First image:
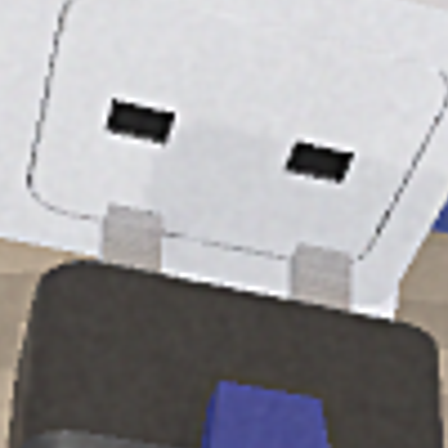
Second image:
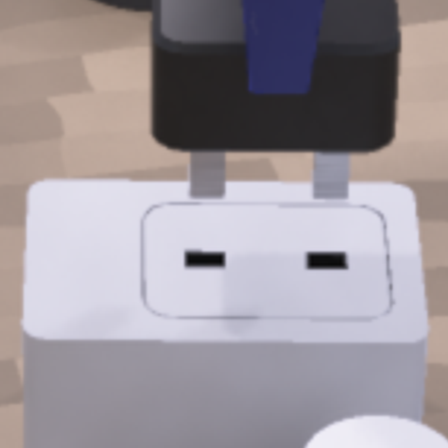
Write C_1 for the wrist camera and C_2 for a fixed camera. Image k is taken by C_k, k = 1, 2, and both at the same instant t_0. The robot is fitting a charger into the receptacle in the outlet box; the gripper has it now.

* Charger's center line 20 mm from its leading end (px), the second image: [271, 101]
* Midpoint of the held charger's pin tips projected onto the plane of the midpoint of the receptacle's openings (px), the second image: [265, 260]

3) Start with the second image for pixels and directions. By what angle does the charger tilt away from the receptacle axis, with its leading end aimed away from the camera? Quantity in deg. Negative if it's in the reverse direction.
0
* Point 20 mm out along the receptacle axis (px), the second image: [269, 169]
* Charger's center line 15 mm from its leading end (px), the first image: [224, 342]
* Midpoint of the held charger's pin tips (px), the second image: [268, 194]
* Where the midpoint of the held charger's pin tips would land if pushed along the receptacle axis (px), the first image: [230, 143]
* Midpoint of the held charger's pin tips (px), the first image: [227, 236]
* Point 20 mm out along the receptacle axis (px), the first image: [226, 273]
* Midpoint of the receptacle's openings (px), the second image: [265, 260]

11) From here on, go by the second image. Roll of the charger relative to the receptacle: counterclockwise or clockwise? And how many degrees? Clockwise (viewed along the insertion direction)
0°
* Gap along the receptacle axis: 14.6 mm
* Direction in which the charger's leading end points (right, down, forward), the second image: [0.01, 0.82, 0.58]
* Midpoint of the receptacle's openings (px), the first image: [230, 142]
